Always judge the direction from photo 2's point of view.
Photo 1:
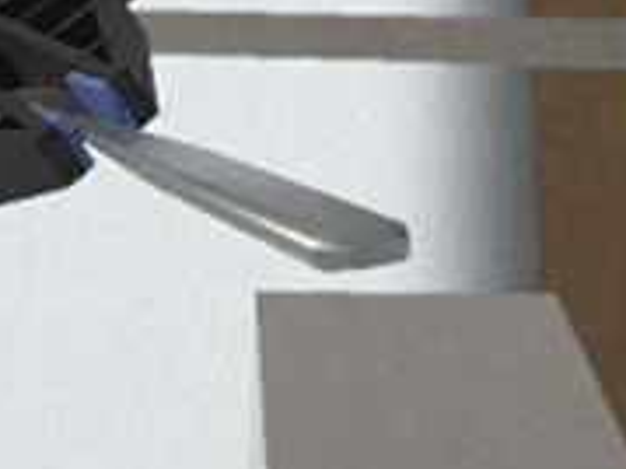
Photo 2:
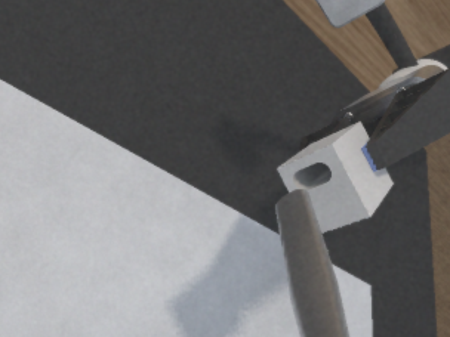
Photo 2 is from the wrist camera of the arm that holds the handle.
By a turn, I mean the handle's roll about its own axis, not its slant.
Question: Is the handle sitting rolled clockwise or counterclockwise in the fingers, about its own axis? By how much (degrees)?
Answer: 31 deg counterclockwise
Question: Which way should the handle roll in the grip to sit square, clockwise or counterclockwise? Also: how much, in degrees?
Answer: 31 deg clockwise
